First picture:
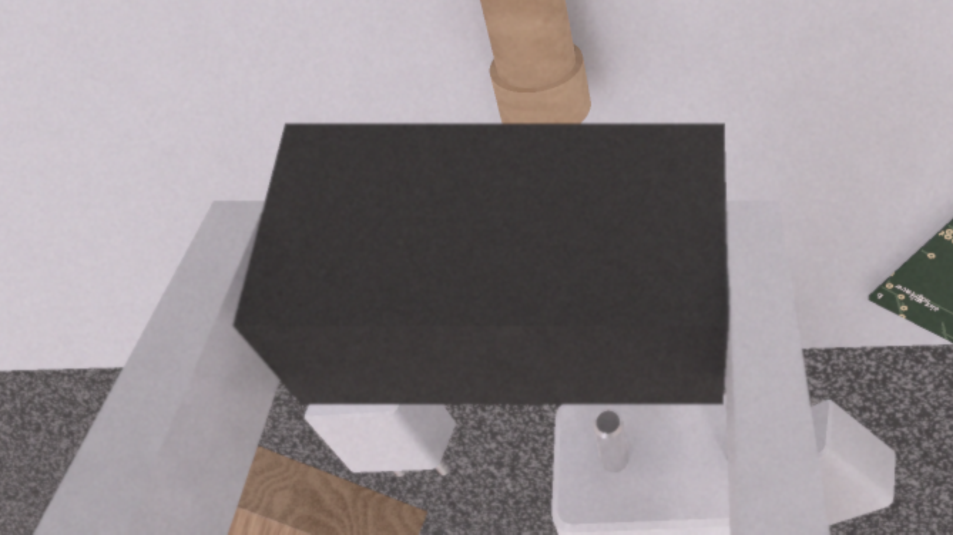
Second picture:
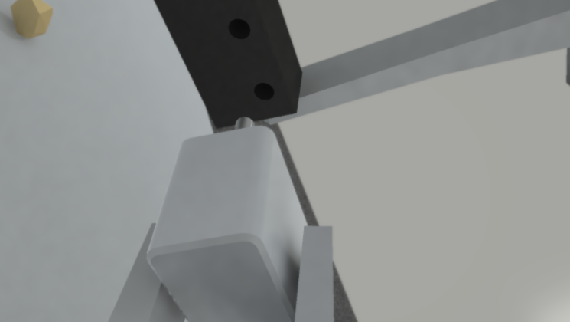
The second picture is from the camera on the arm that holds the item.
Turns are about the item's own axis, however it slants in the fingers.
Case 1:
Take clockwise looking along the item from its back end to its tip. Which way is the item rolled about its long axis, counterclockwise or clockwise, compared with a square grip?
Counterclockwise
